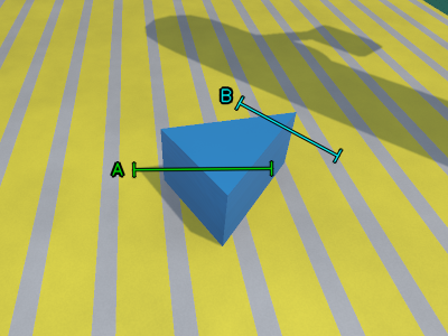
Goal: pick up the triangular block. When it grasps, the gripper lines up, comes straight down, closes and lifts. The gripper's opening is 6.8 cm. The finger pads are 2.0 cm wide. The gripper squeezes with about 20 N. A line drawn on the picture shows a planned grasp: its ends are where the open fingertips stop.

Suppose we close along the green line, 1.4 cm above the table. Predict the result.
A finger hits the triangular block on the way in.
